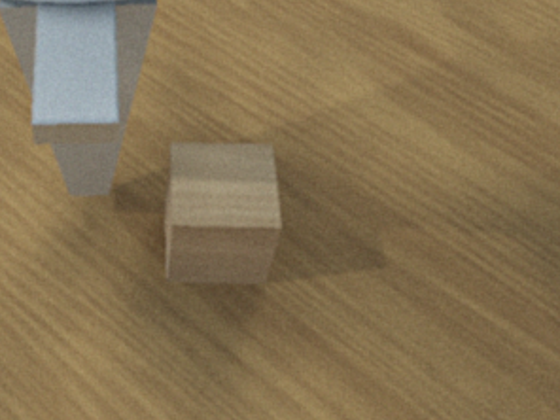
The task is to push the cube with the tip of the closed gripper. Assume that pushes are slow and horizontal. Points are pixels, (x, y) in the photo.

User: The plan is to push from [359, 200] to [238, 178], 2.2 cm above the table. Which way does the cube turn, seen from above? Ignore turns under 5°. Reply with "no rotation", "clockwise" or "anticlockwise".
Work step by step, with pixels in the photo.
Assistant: In the photo, it goes mostly left.
The center of mass is at [218, 214]. Projected to the push's height, it's at [221, 198].
The push's line passes above the center of mass.
Pushing left, above the center of mass, turns it counterclockwise.
Answer: anticlockwise
